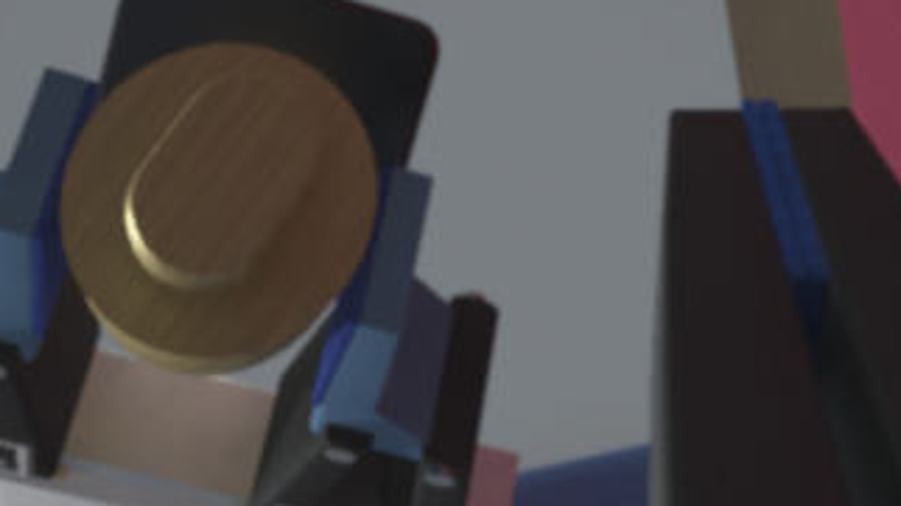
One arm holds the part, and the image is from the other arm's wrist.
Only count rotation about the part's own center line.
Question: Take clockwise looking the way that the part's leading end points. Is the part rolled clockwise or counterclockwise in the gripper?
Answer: counterclockwise

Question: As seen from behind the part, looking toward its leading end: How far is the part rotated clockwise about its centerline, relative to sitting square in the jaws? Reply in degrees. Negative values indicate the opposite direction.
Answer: -19.9
